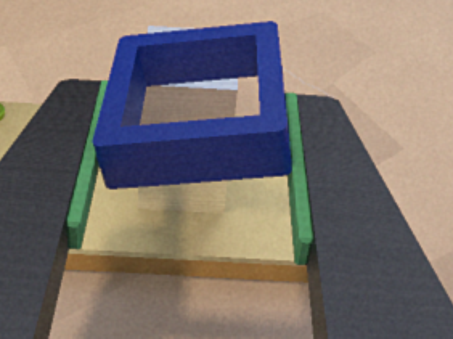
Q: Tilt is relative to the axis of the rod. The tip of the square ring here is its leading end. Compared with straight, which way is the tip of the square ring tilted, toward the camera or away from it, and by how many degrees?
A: Toward the camera, 3.3°
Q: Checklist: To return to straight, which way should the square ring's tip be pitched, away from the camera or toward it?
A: The tip should be pitched 3.3° away from the camera.
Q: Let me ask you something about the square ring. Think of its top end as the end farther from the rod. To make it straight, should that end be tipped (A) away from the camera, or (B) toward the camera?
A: B
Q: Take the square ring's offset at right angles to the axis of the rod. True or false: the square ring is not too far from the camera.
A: True
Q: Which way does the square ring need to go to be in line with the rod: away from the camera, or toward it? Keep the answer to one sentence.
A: It needs to go away from the camera.
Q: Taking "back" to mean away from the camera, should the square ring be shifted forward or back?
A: back
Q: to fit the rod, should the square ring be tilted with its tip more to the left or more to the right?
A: left
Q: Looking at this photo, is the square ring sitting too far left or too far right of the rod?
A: It's sitting too far right.
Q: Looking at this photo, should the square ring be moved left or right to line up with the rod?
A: It should be moved left.
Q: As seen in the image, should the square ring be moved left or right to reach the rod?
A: Left
